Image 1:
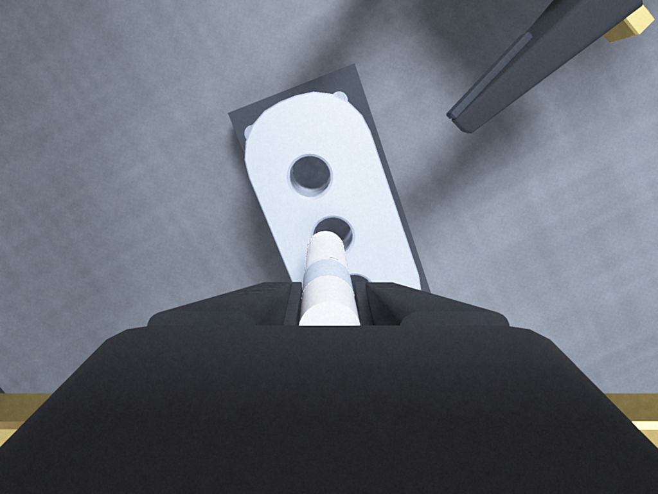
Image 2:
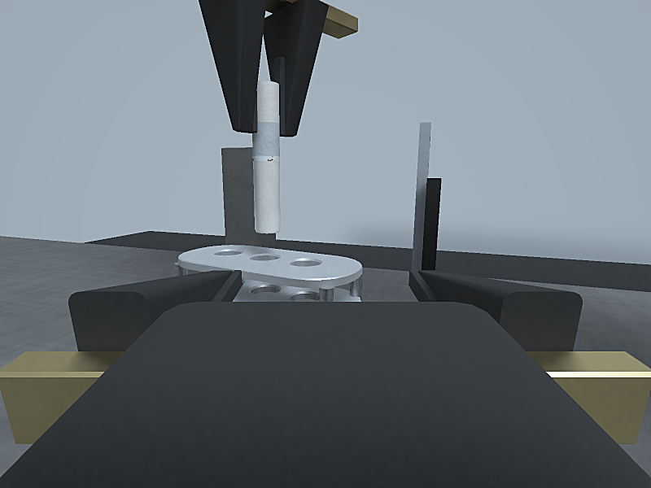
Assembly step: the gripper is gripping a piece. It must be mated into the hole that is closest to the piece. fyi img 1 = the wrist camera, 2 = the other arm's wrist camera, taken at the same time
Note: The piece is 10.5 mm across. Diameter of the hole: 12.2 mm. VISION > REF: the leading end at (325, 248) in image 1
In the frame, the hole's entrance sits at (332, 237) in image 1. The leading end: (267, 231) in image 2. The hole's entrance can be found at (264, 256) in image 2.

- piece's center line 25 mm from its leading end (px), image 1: (326, 274)
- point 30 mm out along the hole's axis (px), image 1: (333, 269)
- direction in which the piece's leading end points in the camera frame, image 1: [-0.02, -0.24, 0.97]
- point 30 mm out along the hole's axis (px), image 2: (262, 184)
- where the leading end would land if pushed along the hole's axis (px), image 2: (268, 255)
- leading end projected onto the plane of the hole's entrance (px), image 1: (325, 239)
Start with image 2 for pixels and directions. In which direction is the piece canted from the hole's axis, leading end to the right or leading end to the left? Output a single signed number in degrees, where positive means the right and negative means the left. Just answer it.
0
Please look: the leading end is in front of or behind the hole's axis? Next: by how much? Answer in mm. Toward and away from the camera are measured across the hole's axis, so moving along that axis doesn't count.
1.6 mm behind
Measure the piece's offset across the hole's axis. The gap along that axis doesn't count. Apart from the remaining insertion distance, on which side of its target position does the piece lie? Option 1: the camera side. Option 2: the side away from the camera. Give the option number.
2
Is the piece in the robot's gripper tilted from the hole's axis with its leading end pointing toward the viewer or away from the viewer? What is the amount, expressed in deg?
2° away
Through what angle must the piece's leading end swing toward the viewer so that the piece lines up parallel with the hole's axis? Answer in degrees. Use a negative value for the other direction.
2
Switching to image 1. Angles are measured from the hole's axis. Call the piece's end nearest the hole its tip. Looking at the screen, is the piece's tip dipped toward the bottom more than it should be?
Yes
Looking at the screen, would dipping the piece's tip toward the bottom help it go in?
No
